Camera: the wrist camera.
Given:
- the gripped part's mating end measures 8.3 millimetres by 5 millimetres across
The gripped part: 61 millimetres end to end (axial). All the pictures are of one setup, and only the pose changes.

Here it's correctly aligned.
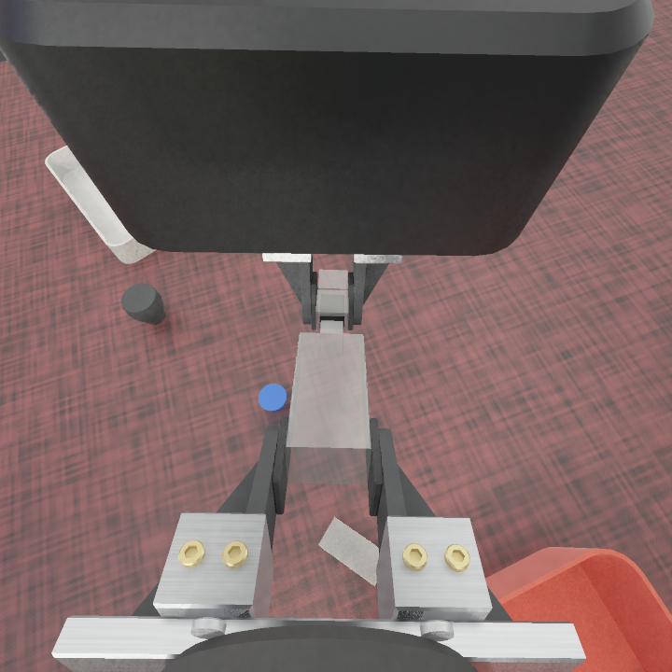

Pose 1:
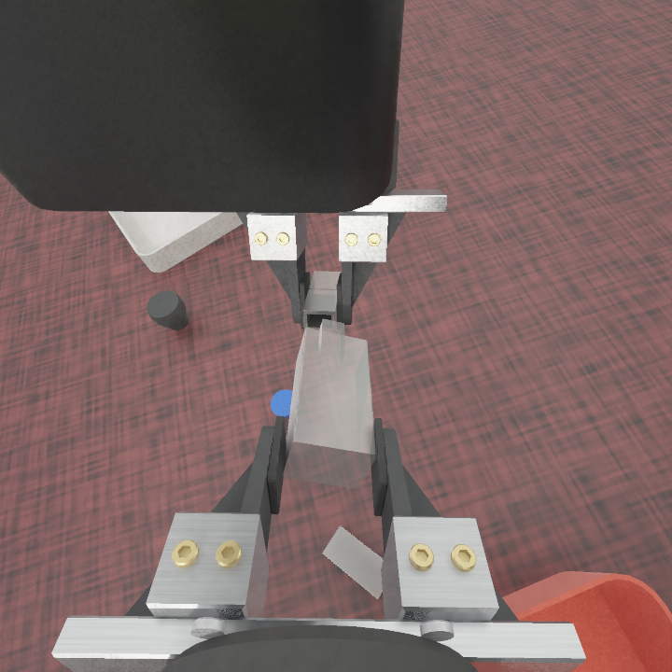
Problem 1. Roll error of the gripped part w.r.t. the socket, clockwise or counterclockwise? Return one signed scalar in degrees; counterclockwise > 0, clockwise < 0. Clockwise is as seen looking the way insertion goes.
-15
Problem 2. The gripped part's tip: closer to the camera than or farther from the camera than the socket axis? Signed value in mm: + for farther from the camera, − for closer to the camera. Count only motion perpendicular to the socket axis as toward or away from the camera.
-1.5
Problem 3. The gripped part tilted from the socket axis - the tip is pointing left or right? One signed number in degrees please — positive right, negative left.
-5
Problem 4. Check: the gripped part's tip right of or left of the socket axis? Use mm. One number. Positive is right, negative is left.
5.1
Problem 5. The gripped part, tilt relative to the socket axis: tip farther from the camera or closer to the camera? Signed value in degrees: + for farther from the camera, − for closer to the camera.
-1
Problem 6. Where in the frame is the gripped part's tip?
(331, 325)
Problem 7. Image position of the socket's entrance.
(319, 321)
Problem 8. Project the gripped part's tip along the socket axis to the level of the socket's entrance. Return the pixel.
(332, 320)
